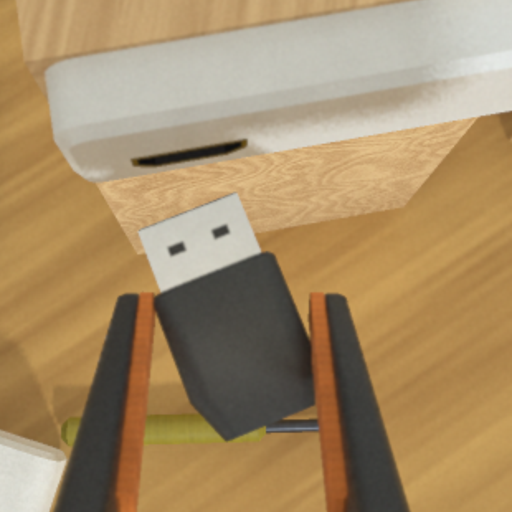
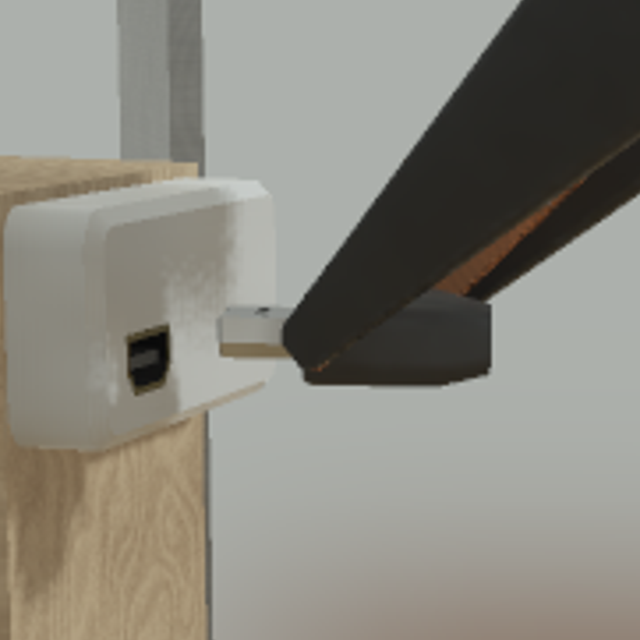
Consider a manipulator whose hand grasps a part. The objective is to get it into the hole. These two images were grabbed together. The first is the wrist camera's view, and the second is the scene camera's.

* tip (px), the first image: (187, 213)
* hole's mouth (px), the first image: (190, 154)
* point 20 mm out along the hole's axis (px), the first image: (215, 296)
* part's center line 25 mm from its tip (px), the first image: (258, 392)
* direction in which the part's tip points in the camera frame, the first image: [-0.37, -0.90, 0.23]
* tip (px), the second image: (223, 332)
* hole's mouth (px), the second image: (149, 360)
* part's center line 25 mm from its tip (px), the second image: (453, 338)
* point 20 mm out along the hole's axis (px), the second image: (326, 367)
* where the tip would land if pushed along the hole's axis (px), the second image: (143, 328)
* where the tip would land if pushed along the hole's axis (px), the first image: (176, 150)
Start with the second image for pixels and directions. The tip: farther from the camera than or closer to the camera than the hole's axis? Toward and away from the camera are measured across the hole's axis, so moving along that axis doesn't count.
closer
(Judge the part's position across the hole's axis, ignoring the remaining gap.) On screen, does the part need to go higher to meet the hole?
No
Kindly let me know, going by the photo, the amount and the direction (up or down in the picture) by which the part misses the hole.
Up, 3.4 mm
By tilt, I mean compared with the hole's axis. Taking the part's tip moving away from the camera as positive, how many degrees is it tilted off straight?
-11°
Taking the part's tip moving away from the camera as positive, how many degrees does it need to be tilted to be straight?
11°
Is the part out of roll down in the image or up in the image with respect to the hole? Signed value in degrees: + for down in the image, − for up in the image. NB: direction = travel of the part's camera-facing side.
0
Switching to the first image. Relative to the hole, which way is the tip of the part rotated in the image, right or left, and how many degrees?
Left, 12 degrees
